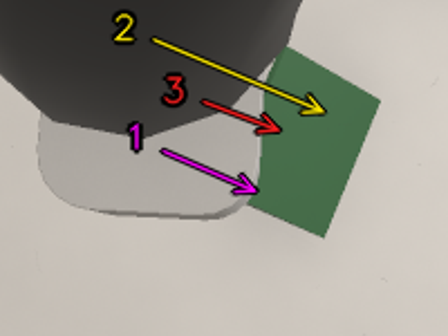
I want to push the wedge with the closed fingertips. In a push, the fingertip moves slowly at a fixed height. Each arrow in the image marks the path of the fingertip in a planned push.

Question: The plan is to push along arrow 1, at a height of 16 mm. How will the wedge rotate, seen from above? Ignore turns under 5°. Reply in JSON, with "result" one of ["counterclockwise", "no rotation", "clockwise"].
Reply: {"result": "counterclockwise"}

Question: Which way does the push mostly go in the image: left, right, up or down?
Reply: right
